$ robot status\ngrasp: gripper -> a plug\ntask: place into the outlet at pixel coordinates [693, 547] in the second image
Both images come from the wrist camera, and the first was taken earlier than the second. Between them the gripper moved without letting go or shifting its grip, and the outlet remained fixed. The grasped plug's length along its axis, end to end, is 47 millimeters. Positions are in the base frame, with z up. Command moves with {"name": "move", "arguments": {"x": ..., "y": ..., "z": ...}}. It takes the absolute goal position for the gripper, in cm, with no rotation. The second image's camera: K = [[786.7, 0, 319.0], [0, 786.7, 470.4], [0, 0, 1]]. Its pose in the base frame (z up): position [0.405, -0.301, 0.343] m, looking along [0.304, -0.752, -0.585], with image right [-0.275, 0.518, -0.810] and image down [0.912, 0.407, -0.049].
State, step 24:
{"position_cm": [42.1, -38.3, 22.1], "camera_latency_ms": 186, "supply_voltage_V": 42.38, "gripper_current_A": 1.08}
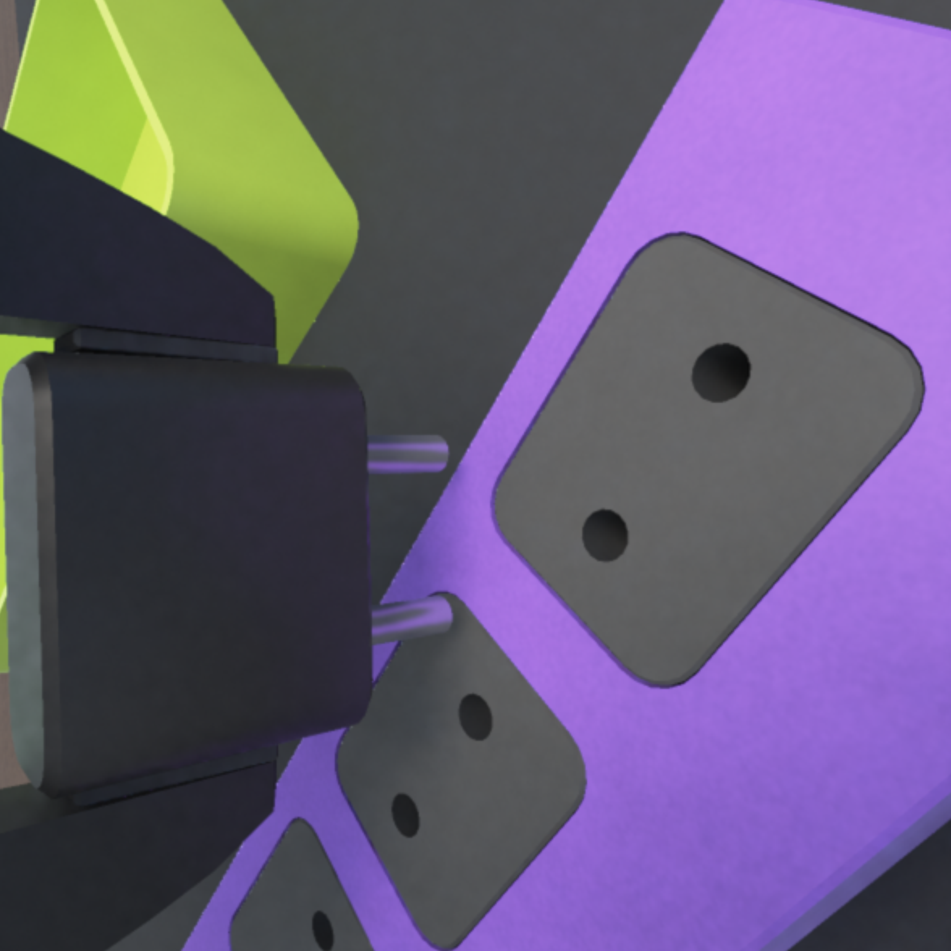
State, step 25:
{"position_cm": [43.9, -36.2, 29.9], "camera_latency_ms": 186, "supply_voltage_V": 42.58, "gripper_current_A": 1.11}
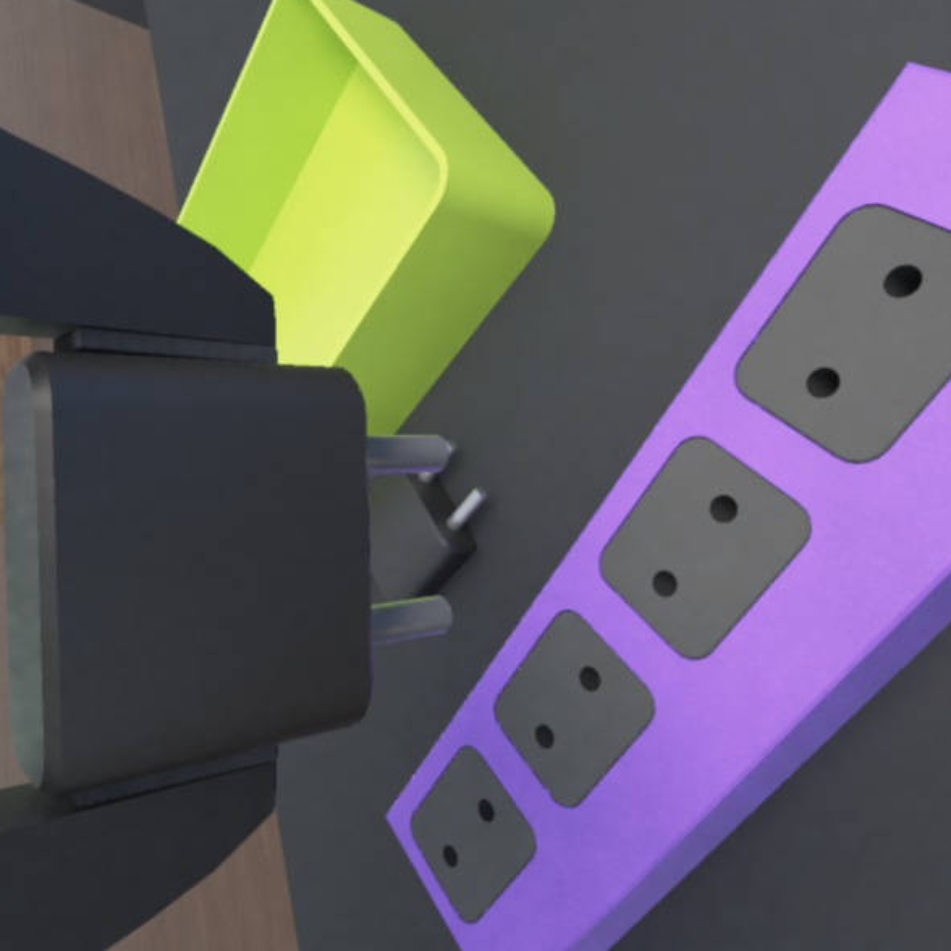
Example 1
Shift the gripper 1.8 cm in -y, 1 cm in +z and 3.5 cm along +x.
{"name": "move", "arguments": {"x": 47.4, "y": -38.0, "z": 30.9}}

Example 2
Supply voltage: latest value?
42.58 V
